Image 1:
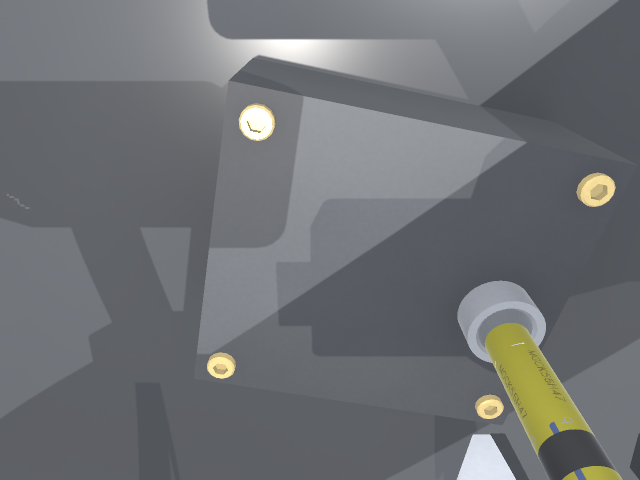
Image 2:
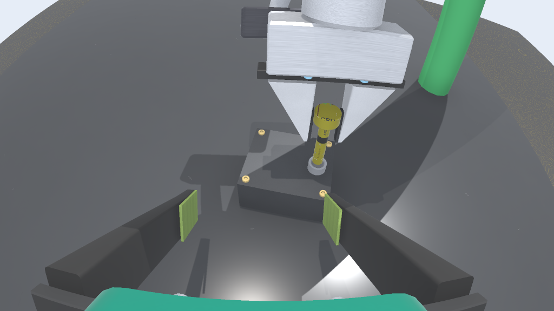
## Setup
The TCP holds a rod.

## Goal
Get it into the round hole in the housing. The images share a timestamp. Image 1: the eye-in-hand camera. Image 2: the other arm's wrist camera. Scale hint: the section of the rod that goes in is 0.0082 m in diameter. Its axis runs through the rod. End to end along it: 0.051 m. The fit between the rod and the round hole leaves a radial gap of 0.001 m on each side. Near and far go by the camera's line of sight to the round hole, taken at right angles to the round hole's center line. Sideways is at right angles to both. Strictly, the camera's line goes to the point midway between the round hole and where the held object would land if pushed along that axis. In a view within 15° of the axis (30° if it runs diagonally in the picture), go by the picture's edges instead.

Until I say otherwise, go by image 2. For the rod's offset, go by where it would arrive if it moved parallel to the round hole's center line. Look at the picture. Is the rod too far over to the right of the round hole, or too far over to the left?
left

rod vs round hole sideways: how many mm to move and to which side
1 mm, right
